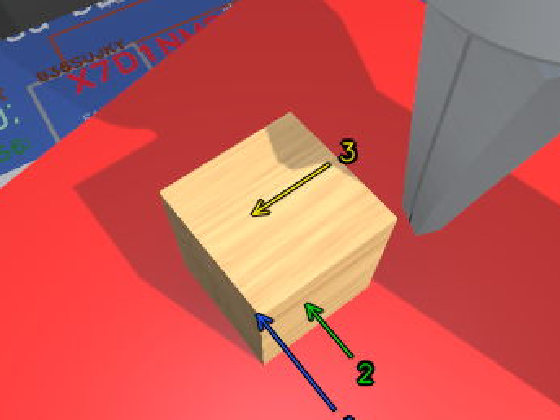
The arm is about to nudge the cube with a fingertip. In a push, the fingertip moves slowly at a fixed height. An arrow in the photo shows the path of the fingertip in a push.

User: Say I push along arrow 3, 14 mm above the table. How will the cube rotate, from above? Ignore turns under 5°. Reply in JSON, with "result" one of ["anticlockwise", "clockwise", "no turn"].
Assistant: {"result": "anticlockwise"}
